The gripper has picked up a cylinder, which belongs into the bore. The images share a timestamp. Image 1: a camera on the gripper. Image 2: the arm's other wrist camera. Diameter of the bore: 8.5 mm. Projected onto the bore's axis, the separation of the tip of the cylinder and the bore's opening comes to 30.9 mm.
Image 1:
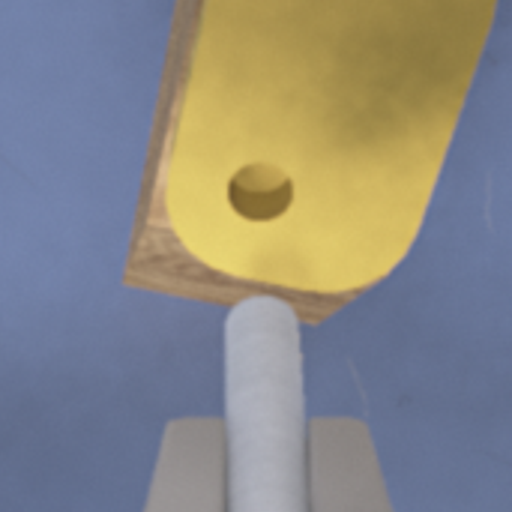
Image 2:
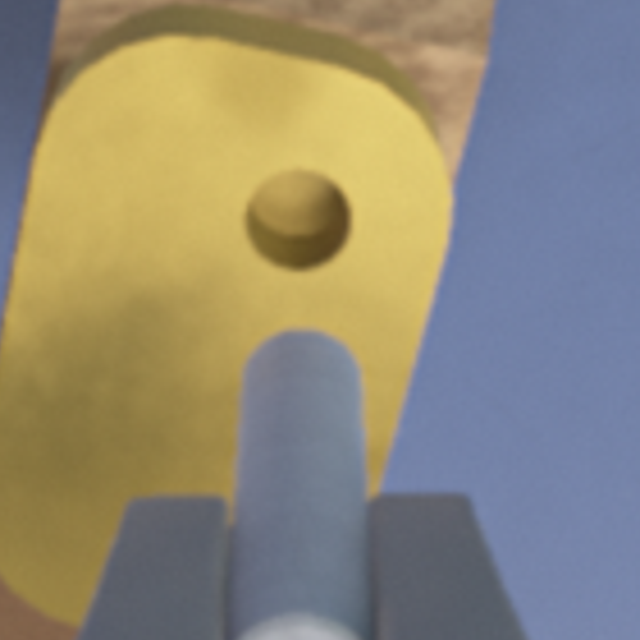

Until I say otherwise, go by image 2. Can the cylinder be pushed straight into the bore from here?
Yes. It's lined up and straight, so push it straight in.
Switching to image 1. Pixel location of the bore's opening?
(260, 192)
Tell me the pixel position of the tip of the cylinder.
(262, 324)
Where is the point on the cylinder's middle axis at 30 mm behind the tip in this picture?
(267, 499)
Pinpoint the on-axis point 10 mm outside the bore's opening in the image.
(261, 231)
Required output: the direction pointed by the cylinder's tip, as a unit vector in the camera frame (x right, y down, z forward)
[-0.01, -0.60, 0.80]
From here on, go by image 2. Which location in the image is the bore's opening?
(298, 220)
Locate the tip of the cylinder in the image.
(302, 381)
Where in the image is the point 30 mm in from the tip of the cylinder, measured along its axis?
(300, 615)
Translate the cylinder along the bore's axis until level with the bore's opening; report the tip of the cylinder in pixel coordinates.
(299, 220)
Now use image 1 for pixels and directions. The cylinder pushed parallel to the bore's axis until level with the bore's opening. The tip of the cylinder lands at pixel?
(260, 192)
